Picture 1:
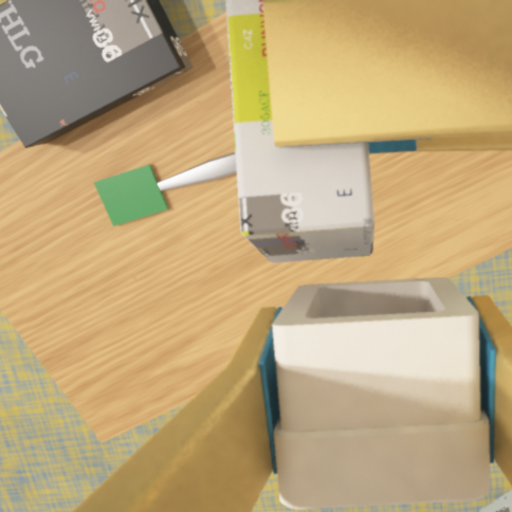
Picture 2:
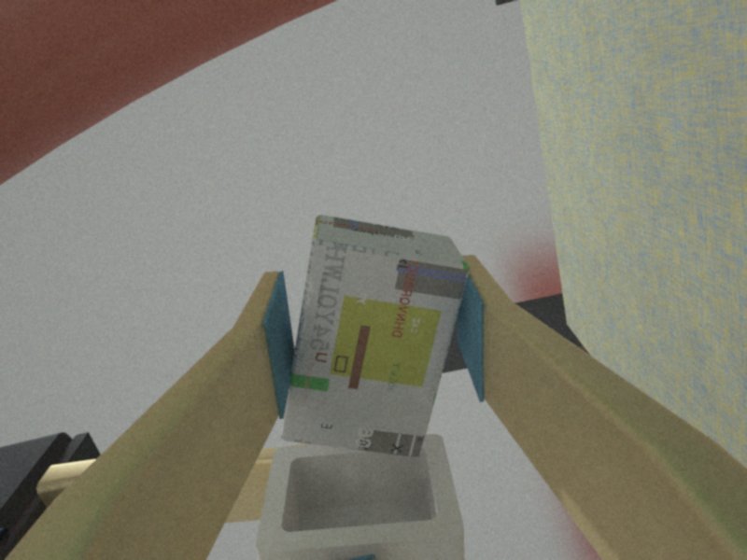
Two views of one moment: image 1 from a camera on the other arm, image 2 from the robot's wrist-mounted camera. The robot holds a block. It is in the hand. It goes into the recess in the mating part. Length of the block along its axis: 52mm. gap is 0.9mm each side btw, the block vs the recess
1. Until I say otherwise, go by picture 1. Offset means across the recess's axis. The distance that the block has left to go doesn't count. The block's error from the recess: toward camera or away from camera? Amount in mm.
Toward camera, 0.6 mm.
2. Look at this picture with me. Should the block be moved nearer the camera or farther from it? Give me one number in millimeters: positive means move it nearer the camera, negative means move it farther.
-0.6 mm
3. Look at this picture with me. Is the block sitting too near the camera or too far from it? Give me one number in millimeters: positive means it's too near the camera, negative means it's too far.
+0.6 mm
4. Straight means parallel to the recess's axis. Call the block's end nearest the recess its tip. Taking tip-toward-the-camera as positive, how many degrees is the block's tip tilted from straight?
15 degrees
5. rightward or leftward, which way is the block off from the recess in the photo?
leftward
